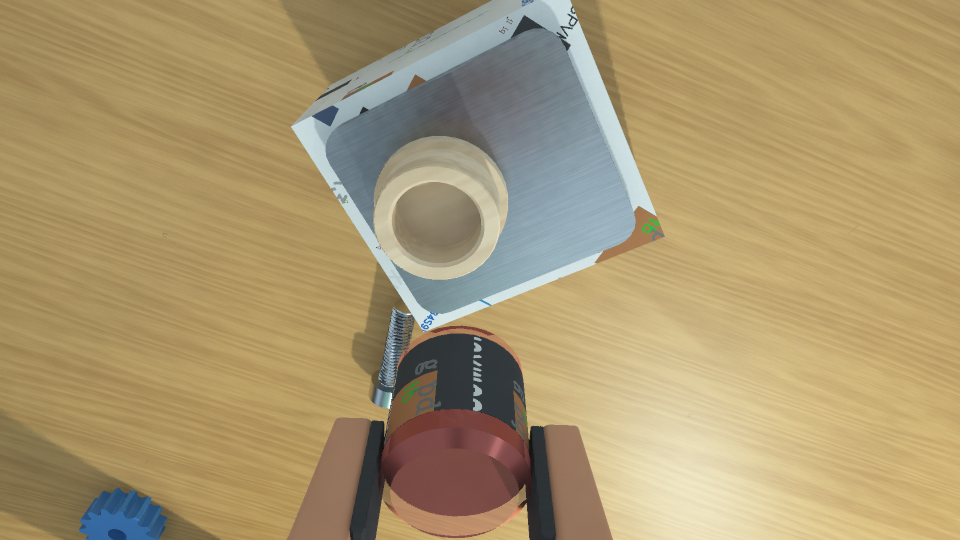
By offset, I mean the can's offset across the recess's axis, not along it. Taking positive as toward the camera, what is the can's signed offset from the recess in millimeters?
+2.1 mm

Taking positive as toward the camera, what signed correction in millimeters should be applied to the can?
-2.1 mm

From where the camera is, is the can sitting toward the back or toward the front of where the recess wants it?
front

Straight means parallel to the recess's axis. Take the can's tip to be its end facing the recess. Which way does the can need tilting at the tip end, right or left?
Right

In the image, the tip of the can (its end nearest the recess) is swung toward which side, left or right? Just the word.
left

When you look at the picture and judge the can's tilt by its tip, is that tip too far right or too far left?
The tip is too far left.

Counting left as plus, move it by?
10.5 mm

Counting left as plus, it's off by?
-10.5 mm
